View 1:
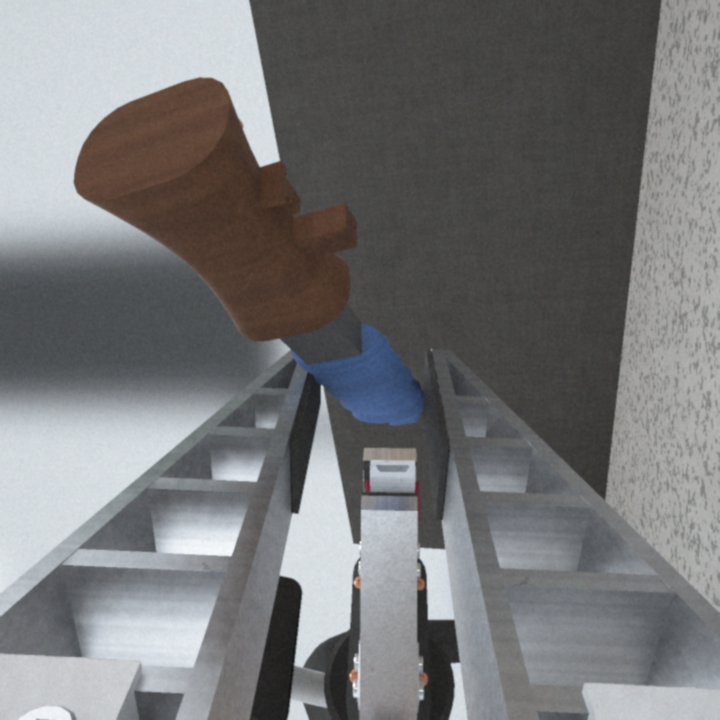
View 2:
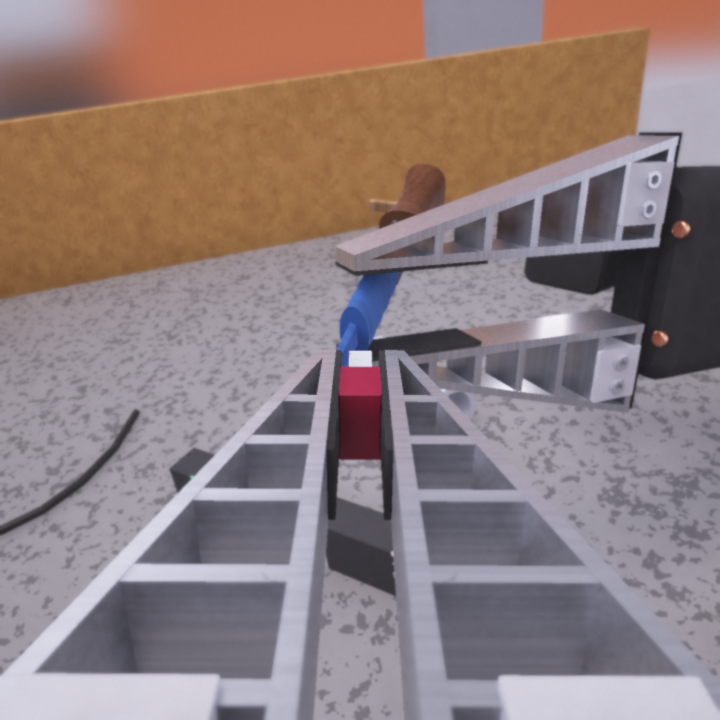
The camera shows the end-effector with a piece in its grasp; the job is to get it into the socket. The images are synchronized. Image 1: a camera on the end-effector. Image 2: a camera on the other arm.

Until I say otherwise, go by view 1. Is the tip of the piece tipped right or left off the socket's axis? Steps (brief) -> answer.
Tip at (404,420)
50 mm back along its center line: (313,320)
If it were straight, that would be at (409,241)
The difference has a component of 92.2 px left
At about 5.98 px/mm, that's 92.2 / 5.98 = 15.4 mm
Its back end leans asin(15.4 / 50) = 18° that way, so its tip points right
Answer: right
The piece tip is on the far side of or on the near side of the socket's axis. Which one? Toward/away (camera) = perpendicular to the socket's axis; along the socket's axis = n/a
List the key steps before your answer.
View 1: tip at (404,420), socket at (392,468)
View 2: tip at (341,361), socket at (360,373)
Let g be the gap along the axis, d the offset away from view 1's camera, and s the offset to the right in view 1
s ≈ 2.5 mm
In view 1 it looks 10.9 mm out along the axis: 0.55 g + 0.84 d - 0.01 s = 10.9
In view 2 it looks -4.6 mm across the axis (right is positive): -1.0 d + 0.02 s = -4.6
Solving: g = 12.8 mm, d = 4.6 mm
Answer: far side
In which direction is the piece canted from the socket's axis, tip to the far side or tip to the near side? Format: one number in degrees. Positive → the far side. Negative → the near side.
18
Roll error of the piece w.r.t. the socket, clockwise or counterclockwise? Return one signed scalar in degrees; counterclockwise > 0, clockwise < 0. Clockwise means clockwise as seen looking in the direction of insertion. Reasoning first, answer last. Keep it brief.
Across its tip, its midline runs from (388,423) to (420,418)
Matched to the socket, that would run from (388,423) to (420,418)
So it's rolled about 0°
Answer: 0
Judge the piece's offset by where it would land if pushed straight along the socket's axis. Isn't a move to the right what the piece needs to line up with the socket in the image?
No
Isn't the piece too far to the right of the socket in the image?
Yes
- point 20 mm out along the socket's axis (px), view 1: (393,417)
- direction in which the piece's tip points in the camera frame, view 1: [0.36, 0.40, 0.84]
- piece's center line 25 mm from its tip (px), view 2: (370,301)
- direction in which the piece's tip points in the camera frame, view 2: [-0.30, 0.65, -0.70]
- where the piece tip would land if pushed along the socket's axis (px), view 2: (339,384)
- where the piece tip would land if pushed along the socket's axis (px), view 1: (403,452)
